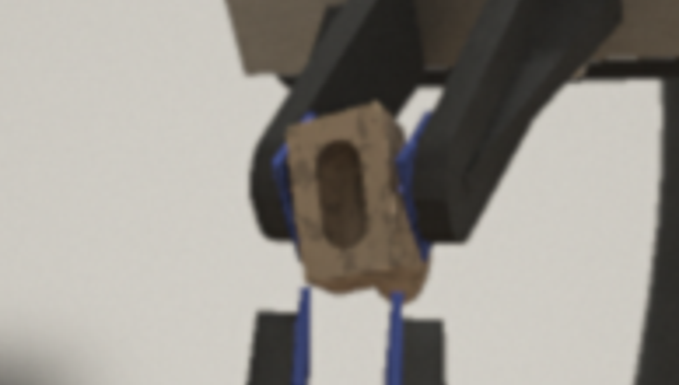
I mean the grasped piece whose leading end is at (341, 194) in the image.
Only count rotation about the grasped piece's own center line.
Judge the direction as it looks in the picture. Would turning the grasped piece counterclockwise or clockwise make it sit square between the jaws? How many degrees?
13° clockwise
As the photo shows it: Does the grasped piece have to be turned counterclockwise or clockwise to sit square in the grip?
clockwise
